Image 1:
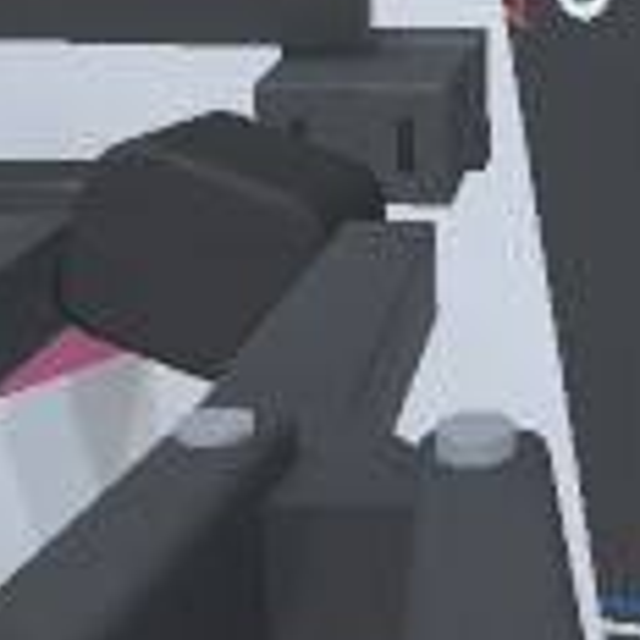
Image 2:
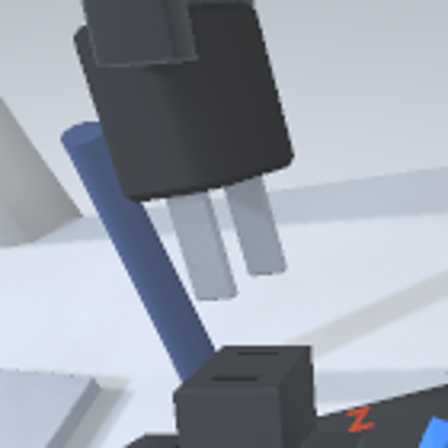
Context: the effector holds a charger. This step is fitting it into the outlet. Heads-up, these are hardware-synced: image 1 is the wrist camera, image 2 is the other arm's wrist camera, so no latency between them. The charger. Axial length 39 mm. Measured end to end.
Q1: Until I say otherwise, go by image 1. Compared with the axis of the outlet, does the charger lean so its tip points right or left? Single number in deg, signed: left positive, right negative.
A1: -2
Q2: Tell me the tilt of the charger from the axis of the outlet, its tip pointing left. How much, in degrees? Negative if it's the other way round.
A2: -2
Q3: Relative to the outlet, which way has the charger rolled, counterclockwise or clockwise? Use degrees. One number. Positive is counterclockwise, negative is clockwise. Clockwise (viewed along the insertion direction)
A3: -20
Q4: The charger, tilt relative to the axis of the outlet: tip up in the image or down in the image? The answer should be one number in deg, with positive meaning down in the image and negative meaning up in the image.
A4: 10
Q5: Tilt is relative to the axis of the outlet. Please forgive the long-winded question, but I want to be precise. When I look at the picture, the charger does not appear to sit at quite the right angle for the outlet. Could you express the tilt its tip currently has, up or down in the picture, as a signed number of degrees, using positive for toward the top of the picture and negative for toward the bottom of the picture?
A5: -10°
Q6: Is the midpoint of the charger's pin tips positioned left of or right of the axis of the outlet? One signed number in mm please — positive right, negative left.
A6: -1.4
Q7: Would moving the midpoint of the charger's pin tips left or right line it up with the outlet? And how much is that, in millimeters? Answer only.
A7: 1.4 mm right
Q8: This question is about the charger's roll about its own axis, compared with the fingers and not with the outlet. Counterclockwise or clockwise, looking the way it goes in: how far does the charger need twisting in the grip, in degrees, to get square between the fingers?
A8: counterclockwise, 21 degrees
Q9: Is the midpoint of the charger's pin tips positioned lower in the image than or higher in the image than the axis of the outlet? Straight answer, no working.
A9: Lower
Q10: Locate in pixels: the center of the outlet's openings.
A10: [352, 146]
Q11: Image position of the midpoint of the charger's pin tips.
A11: [314, 192]
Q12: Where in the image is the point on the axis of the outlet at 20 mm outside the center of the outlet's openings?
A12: [310, 206]
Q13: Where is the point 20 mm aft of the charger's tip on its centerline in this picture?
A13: [256, 226]
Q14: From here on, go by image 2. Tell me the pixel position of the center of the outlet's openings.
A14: [247, 365]
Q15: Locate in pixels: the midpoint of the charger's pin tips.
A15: [244, 286]
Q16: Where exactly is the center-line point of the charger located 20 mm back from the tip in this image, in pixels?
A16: [206, 153]
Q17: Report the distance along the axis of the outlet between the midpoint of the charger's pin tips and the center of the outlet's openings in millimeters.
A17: 12.9 mm
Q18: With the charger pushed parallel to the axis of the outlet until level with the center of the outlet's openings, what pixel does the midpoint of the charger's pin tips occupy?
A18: [251, 368]
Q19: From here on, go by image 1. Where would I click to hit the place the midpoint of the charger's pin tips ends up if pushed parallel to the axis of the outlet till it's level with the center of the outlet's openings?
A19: [341, 155]
